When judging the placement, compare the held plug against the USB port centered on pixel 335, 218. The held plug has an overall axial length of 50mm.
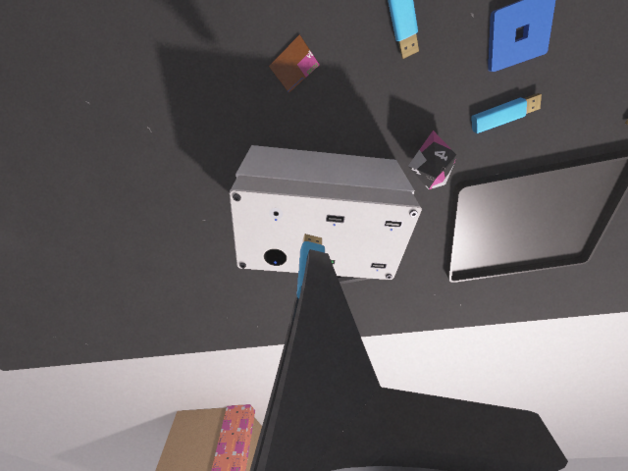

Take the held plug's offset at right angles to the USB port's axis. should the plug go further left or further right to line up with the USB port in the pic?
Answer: further right
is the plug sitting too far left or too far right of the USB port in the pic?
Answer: too far left
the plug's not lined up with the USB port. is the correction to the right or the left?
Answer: to the right
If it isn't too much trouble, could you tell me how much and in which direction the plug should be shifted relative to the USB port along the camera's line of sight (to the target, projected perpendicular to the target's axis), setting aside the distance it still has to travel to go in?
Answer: 3.0 mm away from the camera
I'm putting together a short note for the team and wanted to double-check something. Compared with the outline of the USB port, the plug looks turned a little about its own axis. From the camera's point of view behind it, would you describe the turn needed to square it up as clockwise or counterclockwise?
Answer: Counterclockwise
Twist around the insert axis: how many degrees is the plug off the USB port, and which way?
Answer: 11°, clockwise
